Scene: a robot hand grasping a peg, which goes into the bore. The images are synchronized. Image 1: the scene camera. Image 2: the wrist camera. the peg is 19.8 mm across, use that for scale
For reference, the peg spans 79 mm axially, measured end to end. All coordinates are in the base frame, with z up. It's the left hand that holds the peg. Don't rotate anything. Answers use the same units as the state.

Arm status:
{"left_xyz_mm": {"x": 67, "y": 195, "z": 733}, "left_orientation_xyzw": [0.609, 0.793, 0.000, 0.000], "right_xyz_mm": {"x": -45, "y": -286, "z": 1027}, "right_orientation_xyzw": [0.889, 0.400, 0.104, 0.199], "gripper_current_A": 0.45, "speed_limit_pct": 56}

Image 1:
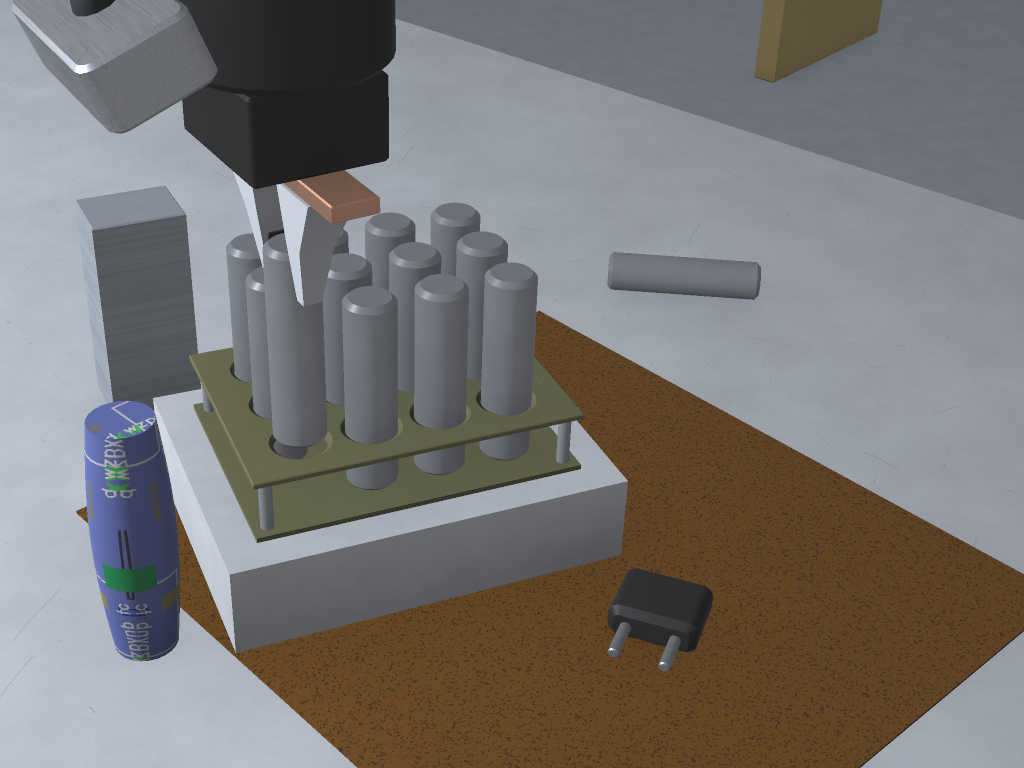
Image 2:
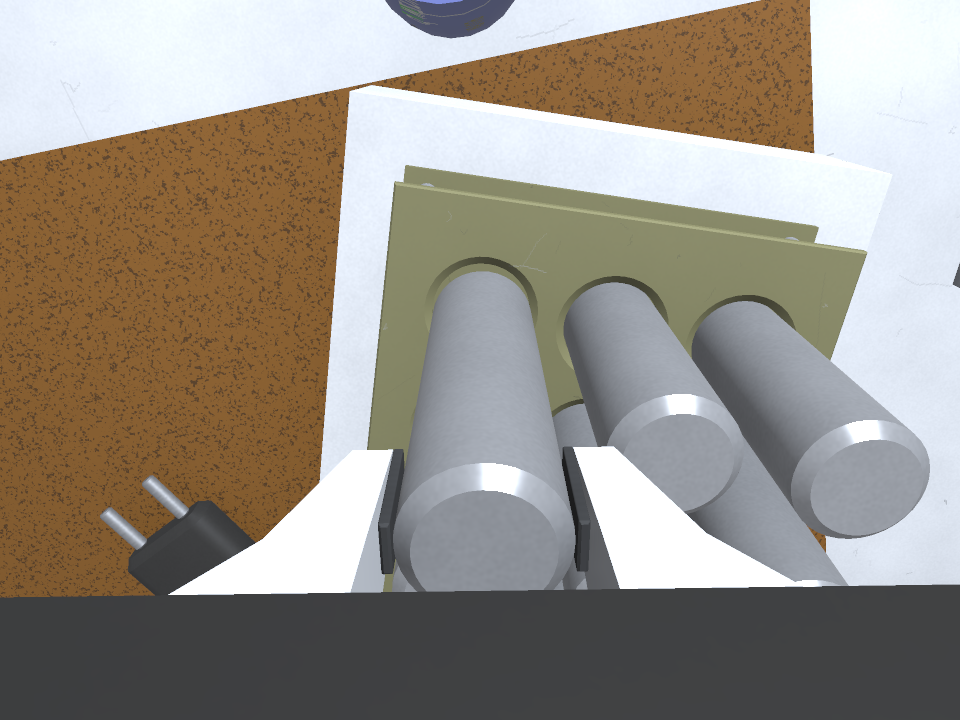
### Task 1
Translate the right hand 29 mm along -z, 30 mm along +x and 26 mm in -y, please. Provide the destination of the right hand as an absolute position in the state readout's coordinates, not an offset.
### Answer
{"x": -15, "y": -312, "z": 998}
